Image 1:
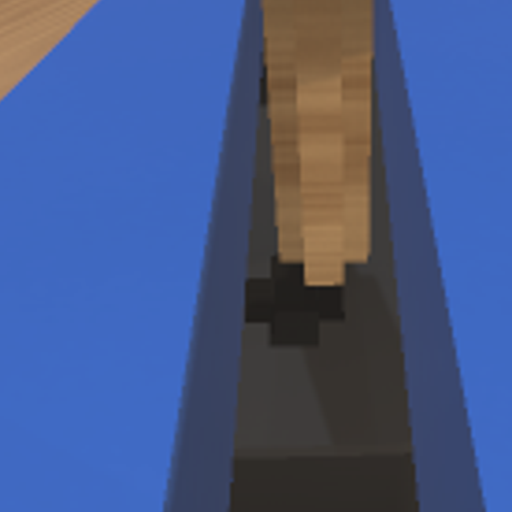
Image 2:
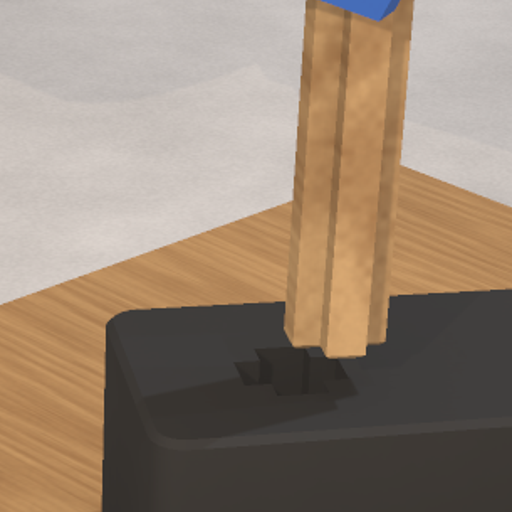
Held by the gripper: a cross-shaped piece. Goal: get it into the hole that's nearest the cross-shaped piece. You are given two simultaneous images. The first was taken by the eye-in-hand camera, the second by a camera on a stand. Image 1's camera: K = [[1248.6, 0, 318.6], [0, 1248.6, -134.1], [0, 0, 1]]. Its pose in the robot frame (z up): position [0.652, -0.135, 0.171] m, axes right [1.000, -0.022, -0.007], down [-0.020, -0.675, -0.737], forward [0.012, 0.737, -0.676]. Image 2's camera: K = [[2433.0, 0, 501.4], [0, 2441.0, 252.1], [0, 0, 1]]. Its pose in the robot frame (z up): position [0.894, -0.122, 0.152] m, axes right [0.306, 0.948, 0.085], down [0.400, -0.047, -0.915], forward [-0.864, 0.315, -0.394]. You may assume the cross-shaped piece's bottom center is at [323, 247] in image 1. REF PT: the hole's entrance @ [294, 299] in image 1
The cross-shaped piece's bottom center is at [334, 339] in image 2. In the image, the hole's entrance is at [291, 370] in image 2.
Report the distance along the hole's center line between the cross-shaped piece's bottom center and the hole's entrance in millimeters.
5.5 mm
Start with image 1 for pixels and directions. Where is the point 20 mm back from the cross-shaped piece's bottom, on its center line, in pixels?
[321, 150]
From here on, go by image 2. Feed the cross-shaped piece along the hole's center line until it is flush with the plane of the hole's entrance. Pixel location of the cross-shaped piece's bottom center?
[331, 383]
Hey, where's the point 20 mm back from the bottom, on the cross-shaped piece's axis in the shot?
[346, 174]
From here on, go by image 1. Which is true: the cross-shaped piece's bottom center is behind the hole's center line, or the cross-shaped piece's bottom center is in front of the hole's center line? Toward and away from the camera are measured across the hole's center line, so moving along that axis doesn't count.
Behind
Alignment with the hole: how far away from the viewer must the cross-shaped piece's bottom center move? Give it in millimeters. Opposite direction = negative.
-3.8
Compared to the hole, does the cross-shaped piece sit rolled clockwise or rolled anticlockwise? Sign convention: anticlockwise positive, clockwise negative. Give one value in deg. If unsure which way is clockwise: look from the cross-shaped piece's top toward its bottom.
-1
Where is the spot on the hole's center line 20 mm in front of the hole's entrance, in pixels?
[290, 210]
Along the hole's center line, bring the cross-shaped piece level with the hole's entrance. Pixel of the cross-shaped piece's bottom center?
[323, 270]
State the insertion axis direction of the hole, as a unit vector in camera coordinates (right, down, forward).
[0.01, 0.74, 0.68]
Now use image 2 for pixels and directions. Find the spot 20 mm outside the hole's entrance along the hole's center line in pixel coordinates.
[300, 209]
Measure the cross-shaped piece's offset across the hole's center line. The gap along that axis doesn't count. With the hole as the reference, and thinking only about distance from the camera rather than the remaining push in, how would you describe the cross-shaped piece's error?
Closer to the camera than the target
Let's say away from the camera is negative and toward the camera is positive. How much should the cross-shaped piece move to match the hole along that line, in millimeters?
-2.6 mm
